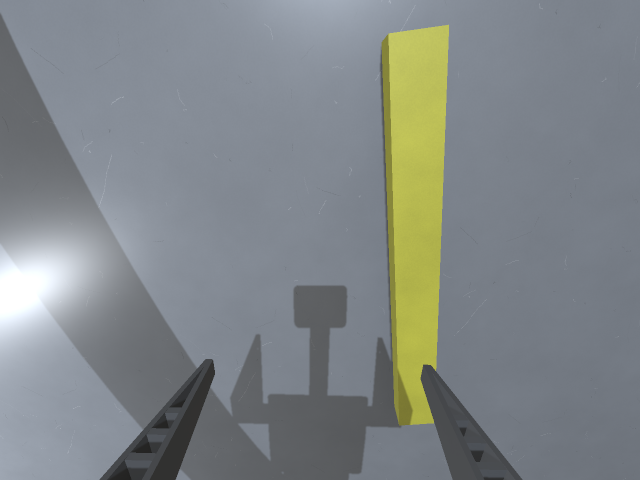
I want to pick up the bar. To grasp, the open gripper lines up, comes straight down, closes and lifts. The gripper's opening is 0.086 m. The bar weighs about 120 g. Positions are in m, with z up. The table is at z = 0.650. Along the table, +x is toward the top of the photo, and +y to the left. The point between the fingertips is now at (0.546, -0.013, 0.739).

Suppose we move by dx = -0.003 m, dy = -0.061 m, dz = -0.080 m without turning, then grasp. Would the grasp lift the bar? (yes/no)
yes

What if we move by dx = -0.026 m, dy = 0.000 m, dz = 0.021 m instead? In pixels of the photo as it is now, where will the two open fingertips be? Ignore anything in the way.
(204, 461) and (429, 467)

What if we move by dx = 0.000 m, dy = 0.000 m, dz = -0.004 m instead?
(217, 359) and (419, 364)

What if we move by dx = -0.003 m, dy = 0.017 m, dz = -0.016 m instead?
(190, 344) and (374, 348)
